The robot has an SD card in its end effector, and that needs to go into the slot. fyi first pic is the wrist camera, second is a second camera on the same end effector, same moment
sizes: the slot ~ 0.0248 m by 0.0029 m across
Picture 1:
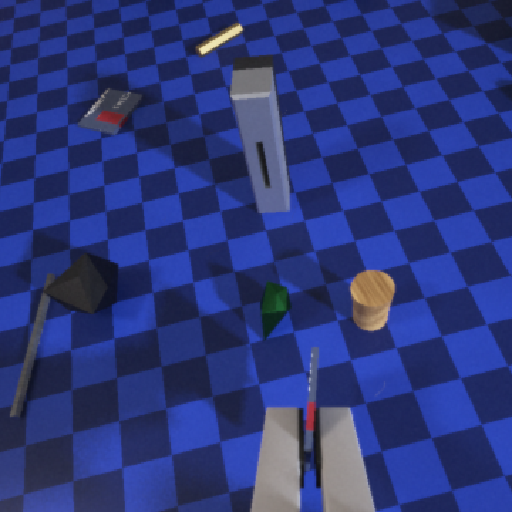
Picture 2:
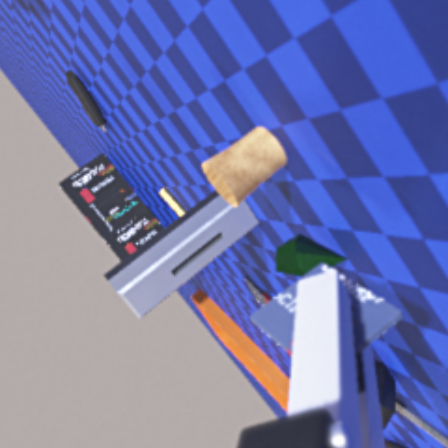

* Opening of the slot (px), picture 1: (263, 166)
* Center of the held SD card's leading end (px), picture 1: (314, 362)
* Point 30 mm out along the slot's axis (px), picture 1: (260, 222)
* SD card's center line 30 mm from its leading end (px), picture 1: (307, 455)
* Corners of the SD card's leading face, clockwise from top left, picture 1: (312, 346), (318, 346), (315, 377), (309, 376)
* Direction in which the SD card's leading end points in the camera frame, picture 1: [0.08, -0.88, 0.46]
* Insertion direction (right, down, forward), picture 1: [0.01, -0.88, 0.47]
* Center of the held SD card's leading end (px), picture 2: (287, 291)
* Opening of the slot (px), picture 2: (198, 253)
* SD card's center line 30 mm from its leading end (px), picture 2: (357, 342)
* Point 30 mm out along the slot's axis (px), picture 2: (229, 277)
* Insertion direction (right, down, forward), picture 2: [-0.53, -0.21, 0.82]
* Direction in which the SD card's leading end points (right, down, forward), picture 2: [-0.56, -0.27, 0.78]
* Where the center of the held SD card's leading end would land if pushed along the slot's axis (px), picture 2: (172, 214)
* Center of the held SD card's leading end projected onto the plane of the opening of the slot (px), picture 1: (311, 164)

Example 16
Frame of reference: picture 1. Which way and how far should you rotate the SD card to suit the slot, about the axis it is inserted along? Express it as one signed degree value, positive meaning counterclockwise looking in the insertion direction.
+6°

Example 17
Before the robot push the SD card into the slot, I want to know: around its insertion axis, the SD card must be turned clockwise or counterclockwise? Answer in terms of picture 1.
Counterclockwise

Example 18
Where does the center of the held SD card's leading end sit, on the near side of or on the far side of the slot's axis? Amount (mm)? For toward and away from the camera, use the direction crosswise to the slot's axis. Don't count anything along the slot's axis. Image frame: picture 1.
Near side, 1.8 mm

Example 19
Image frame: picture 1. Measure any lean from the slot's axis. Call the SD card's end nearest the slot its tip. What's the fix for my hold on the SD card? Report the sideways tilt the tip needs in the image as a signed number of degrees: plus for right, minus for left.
-4°

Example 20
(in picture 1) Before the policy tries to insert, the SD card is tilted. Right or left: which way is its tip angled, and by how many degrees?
Right, 4 degrees

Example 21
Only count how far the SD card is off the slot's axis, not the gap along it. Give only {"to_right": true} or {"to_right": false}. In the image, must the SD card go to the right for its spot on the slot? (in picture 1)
{"to_right": false}
